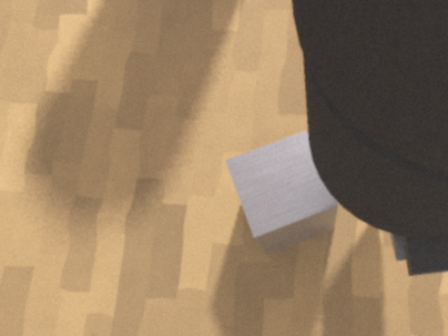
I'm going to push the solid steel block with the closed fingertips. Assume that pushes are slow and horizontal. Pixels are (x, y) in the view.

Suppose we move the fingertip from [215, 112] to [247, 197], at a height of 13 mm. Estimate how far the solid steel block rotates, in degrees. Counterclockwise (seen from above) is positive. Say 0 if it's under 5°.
57
